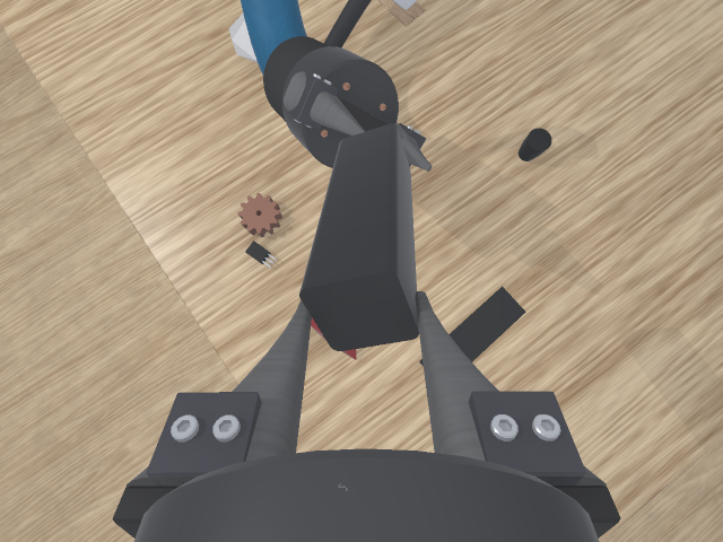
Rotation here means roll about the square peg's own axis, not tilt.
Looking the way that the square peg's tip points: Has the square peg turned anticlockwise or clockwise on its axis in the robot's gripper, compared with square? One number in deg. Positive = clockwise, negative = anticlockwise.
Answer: -19
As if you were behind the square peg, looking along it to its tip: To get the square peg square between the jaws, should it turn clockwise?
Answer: yes
